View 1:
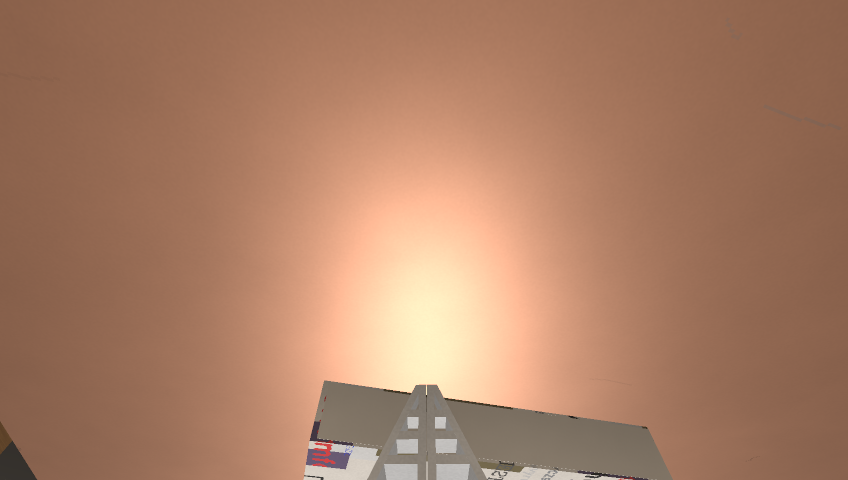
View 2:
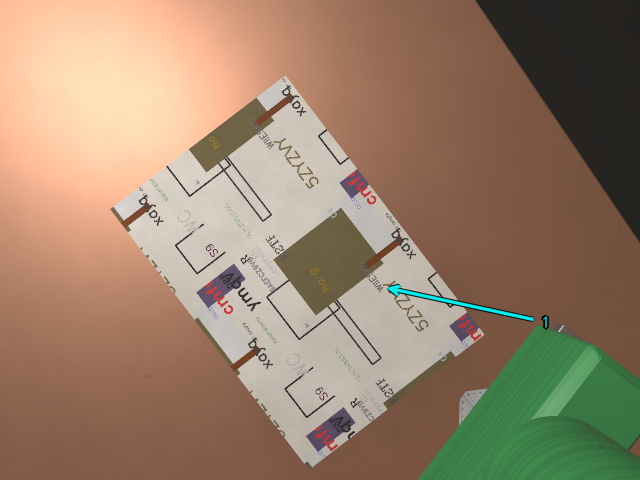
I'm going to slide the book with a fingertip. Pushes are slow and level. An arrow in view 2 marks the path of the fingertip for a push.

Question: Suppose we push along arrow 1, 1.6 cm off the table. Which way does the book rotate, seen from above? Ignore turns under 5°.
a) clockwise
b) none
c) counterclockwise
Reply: a
